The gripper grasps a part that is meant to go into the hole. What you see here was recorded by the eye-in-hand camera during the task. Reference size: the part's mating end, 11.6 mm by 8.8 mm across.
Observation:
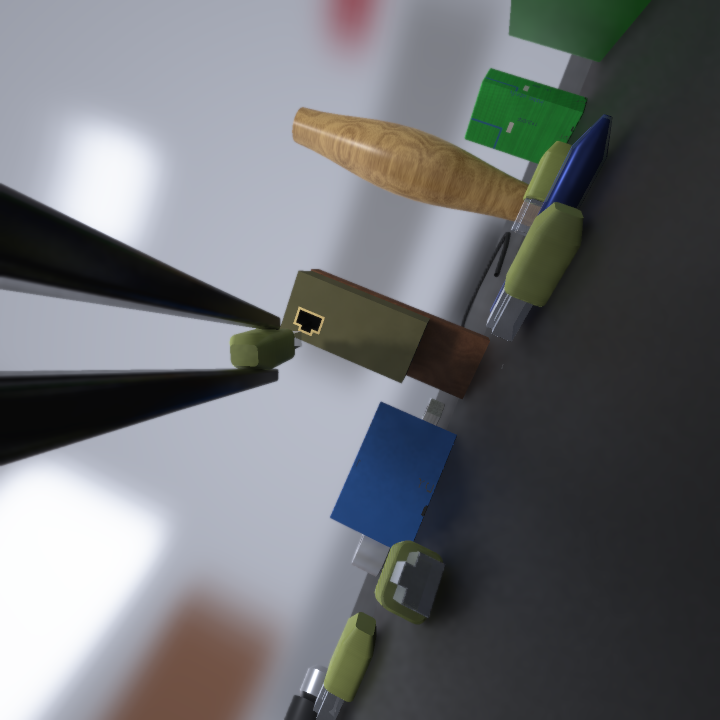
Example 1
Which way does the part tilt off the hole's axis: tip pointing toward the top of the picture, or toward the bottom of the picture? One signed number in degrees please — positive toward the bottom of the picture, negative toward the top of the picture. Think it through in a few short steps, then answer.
Tip at (289, 338)
30 mm back along its center line: (257, 350)
If it were straight, that would be at (257, 350)
The difference has a component of 0.0 px toward the bottom of the picture
At about 2.72 px/mm, that's 0.0 / 2.72 = 0.0 mm
Its tail end leans asin(0.0 / 30) = 0° that way
Answer: 0

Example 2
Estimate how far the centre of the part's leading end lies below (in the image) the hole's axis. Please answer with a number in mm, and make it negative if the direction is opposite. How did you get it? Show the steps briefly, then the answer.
Tip at (289, 338), hole at (308, 320)
Gap along the axis ≈ 20.5 mm
Pushed straight in, it lands at (305, 331)
Its miss has a component of 9.5 px toward the bottom of the picture
Scale that way ≈ 2.08 px/mm
Offset = 9.5 / 2.08 = 4.6 mm
Answer: 4.6

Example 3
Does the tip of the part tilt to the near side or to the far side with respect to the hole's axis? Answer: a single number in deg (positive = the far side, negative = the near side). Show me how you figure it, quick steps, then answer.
If it were straight, the part would be seen about 24° from end-on
It's seen about 24° from end-on
Its tail end leans 24 - 24 = 0°
Answer: 0

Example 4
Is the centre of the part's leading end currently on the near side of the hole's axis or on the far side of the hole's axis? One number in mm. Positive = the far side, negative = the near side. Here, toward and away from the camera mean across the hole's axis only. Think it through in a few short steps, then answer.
Tip at (289, 338), hole at (308, 320)
Gap along the axis ≈ 20.5 mm
Pushed straight in, it lands at (305, 331)
Its miss has a component of 6.7 px to the far side
Scale that way ≈ 1.93 px/mm
Offset = 6.7 / 1.93 = 3.5 mm
Answer: 3.5

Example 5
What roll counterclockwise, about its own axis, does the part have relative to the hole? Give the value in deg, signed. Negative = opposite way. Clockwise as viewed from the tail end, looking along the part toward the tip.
21

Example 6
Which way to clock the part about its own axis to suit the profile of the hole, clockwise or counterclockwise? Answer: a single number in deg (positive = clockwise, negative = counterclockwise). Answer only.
21

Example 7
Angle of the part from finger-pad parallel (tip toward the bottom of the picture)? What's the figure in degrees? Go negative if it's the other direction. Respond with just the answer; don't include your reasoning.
-12

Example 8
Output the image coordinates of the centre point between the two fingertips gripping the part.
(271, 349)

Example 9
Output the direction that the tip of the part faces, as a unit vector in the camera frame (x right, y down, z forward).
[0.23, -0.20, 0.95]

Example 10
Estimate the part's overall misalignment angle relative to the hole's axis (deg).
0 deg
